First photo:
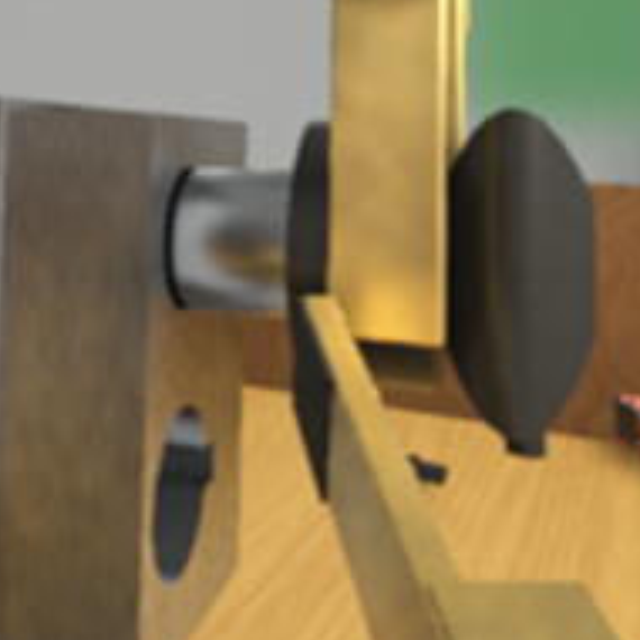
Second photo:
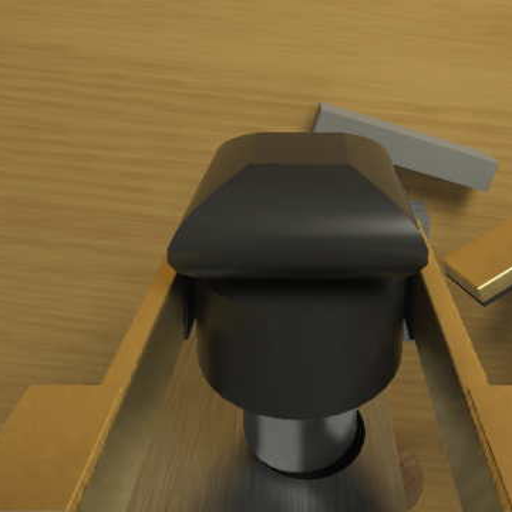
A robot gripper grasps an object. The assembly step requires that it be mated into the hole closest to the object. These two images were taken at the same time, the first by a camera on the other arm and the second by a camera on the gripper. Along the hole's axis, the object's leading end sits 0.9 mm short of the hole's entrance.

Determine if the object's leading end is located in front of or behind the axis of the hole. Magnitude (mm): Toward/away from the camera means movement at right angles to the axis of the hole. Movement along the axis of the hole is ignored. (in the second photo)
0.0 mm
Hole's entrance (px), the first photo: x=187, y=237
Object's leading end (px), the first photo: x=194, y=237
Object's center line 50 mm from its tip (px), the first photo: x=421, y=252
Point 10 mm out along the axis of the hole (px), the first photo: x=229, y=240
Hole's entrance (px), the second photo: x=307, y=427
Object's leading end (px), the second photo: x=300, y=425
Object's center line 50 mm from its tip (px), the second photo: x=300, y=263
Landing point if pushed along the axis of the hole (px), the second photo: x=300, y=428
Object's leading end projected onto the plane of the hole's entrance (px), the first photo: x=190, y=237
